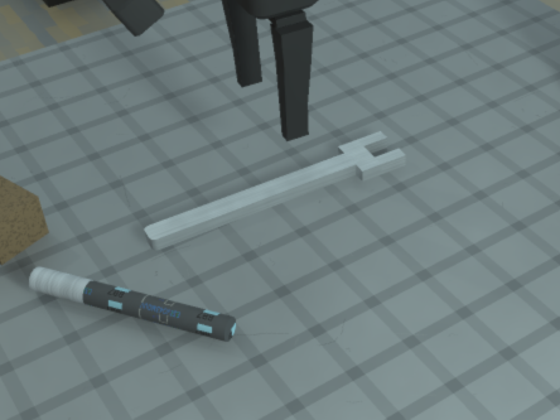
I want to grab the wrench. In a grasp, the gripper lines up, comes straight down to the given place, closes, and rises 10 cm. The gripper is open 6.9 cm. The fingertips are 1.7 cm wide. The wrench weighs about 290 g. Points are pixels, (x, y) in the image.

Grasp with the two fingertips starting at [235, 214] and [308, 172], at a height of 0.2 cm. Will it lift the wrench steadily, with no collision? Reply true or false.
false
